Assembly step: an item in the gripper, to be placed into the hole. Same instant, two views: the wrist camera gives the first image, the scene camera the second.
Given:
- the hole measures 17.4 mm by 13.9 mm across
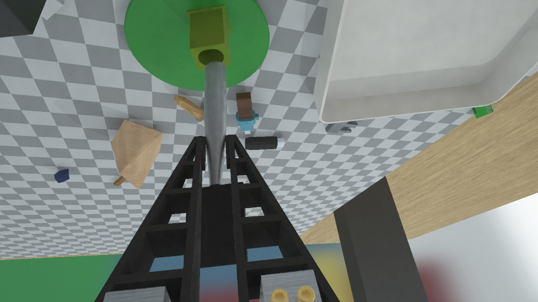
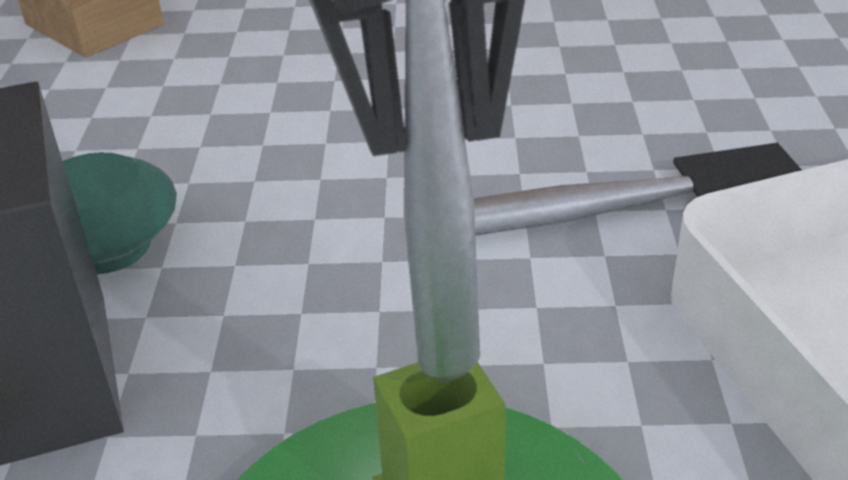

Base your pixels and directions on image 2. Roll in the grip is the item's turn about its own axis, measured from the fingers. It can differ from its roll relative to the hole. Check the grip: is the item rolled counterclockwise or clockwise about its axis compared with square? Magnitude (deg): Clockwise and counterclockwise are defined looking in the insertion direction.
13.7 degrees counterclockwise

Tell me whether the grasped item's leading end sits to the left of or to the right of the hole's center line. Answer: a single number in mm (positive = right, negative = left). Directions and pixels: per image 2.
2.7

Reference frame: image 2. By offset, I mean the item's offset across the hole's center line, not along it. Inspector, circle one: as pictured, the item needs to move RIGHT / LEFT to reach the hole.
Left

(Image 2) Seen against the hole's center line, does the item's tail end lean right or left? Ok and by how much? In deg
1.6 degrees left
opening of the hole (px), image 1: (211, 57)
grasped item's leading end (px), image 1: (215, 63)
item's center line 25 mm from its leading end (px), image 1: (215, 92)
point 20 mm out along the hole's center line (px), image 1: (211, 79)
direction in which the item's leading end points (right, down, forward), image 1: [-0.08, -0.87, 0.48]
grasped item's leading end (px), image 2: (450, 369)
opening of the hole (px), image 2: (438, 389)
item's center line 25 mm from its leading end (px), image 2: (444, 283)
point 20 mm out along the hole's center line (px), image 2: (435, 323)
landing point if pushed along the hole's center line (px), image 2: (450, 388)
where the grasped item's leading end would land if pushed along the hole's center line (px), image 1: (215, 57)

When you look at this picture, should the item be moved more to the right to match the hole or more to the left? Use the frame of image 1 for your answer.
left

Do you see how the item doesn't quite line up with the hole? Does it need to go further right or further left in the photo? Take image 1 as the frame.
It needs to go further left.

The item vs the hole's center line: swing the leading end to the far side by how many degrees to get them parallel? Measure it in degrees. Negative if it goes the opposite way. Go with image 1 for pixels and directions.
0.4

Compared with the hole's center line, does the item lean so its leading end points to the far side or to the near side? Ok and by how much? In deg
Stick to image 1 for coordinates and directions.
0.4 degrees to the near side
